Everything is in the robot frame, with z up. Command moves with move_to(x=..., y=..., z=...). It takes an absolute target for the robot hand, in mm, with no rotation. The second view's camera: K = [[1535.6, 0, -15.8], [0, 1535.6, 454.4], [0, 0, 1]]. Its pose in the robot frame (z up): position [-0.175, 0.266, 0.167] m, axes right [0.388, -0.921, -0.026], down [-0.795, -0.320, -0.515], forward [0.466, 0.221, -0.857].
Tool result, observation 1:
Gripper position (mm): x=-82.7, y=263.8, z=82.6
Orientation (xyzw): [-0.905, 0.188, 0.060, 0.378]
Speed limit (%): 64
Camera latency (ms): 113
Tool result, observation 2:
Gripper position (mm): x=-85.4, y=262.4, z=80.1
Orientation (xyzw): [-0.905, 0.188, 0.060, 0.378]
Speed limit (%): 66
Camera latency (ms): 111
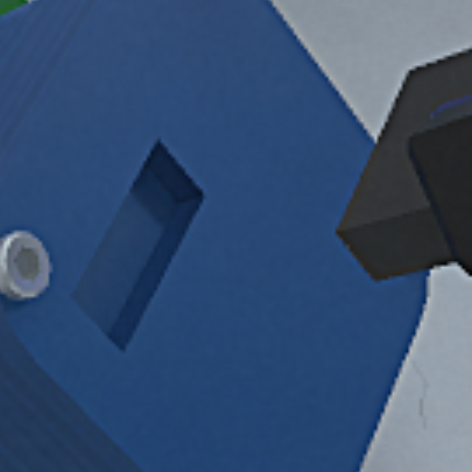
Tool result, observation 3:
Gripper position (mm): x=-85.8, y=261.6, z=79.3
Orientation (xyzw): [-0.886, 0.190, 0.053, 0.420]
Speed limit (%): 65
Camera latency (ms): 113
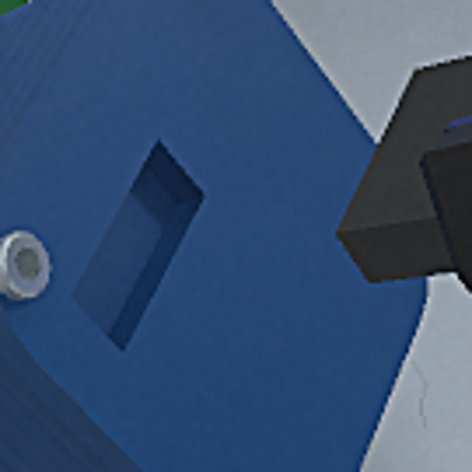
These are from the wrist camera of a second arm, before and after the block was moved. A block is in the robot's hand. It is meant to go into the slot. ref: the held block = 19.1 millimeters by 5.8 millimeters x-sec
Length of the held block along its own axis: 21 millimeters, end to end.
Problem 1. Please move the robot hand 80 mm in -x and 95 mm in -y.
move_to(x=-165.8, y=166.6, z=79.3)
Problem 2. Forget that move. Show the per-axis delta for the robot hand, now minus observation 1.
x=-3.1, y=-2.2, z=-3.3
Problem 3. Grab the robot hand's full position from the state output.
x=-85.8, y=261.6, z=79.3
